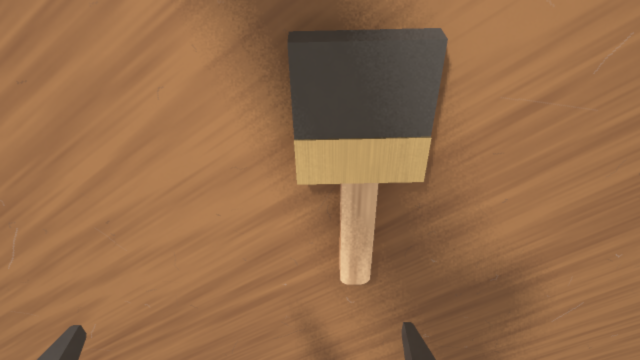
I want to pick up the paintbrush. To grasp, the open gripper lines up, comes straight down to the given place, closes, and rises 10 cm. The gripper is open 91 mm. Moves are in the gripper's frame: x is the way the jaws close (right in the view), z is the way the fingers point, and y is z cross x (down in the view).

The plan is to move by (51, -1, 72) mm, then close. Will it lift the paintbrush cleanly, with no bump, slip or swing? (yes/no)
no

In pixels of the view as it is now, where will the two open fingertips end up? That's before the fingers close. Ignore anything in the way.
(279, 168) and (498, 167)
